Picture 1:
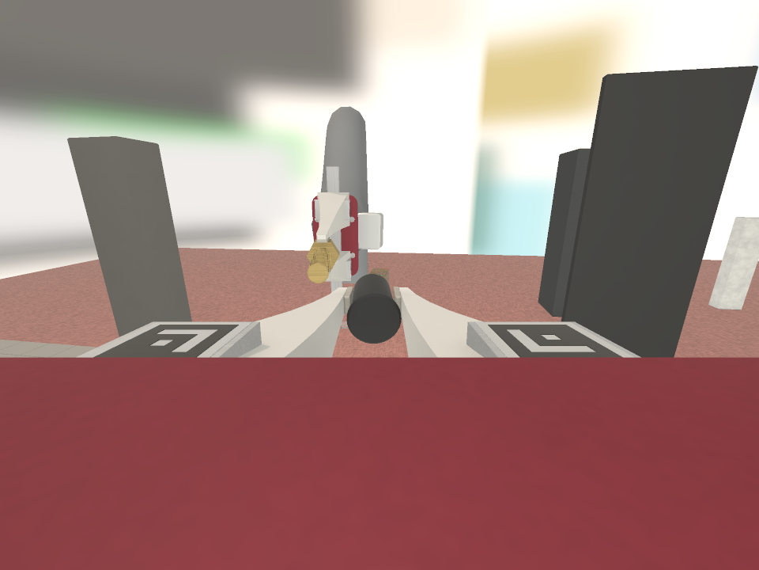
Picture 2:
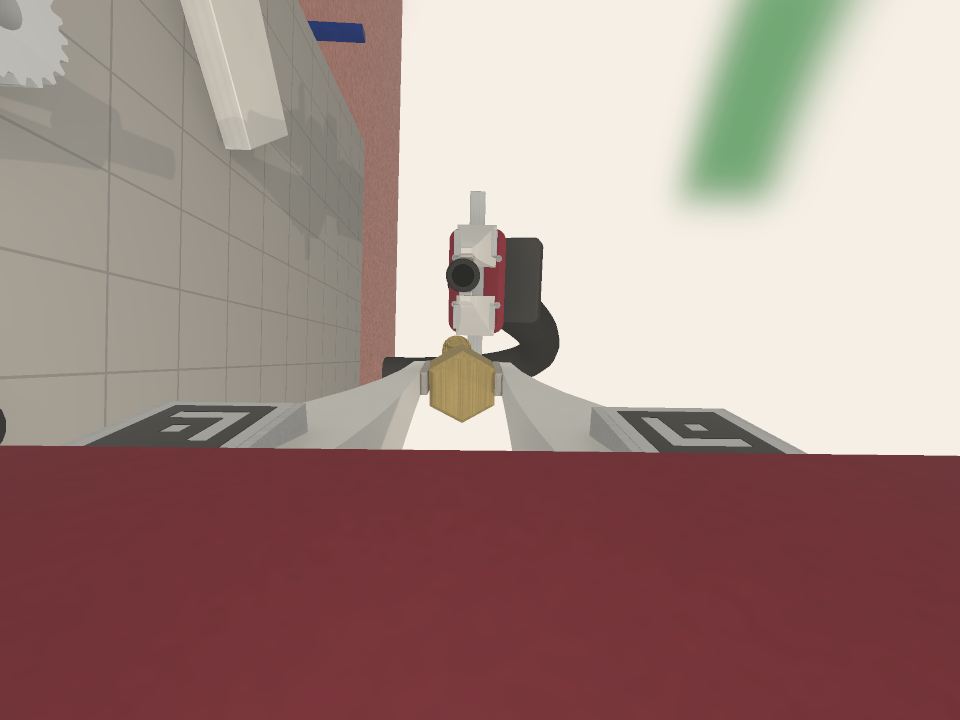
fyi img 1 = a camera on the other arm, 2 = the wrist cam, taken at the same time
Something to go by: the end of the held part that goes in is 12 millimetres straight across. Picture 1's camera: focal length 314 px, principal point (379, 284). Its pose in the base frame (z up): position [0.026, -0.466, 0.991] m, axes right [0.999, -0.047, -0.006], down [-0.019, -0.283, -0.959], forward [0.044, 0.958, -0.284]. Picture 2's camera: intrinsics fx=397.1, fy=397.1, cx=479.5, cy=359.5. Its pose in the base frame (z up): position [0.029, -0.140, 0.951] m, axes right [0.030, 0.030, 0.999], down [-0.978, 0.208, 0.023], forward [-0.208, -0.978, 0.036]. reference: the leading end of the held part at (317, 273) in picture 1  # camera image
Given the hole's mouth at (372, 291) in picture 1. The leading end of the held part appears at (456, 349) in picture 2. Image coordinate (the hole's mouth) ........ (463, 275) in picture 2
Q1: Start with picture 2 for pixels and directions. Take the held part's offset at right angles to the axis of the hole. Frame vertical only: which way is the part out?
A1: Toward the bottom

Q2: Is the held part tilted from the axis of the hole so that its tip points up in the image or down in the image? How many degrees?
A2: Up, 3 degrees

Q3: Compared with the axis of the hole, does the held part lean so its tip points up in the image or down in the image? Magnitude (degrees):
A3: Up, 3 degrees

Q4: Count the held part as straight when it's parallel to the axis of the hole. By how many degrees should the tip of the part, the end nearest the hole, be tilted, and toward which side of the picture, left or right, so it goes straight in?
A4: 2° to the right

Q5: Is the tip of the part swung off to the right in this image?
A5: No.

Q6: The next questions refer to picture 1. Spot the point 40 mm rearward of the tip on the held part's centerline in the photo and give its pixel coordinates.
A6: (323, 255)

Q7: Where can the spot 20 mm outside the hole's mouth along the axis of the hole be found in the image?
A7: (371, 278)

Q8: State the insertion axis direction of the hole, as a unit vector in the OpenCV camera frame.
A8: [0.05, 0.31, -0.95]

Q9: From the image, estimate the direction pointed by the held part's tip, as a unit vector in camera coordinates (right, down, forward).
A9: [0.09, 0.34, -0.94]

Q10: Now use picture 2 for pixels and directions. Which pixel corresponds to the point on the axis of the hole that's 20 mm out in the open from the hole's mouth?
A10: (464, 275)

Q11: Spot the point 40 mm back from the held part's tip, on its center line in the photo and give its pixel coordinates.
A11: (461, 379)

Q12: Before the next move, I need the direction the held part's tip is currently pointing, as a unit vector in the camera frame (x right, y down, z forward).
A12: [-0.09, -0.25, 0.96]

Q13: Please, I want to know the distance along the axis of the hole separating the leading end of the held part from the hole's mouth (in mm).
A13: 39.4 mm

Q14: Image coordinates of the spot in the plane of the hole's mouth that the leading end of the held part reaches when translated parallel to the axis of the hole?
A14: (456, 334)

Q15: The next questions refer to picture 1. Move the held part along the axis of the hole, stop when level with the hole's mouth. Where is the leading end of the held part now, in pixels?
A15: (305, 298)

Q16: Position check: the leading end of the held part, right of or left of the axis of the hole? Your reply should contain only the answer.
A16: Left

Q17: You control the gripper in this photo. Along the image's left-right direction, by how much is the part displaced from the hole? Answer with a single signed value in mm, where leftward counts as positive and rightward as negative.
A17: +27.3 mm
